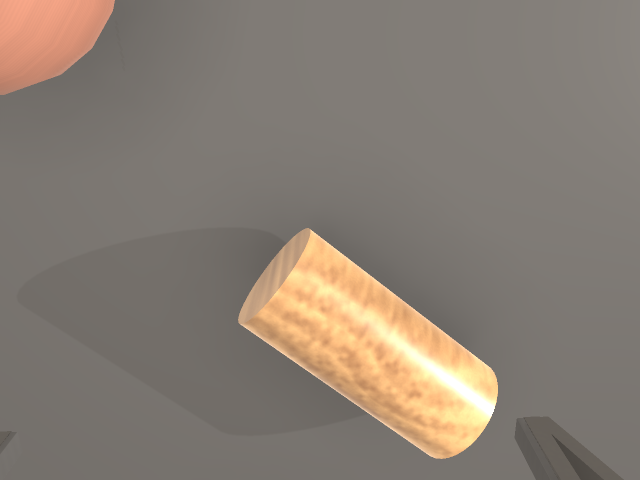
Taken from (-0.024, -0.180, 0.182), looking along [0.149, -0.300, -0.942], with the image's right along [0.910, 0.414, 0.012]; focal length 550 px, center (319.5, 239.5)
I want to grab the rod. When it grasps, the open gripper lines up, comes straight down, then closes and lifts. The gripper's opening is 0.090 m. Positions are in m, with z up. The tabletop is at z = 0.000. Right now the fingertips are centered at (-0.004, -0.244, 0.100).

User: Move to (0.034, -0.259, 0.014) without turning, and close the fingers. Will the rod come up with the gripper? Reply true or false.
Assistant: true

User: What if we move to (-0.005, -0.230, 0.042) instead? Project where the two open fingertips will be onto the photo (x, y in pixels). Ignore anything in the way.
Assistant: (134, 256) and (464, 247)

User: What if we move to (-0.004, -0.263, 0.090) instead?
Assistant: (20, 478) and (452, 466)

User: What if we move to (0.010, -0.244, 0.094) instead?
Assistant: (105, 446) and (566, 433)

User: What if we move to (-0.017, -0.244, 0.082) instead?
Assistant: (2, 363) and (432, 351)
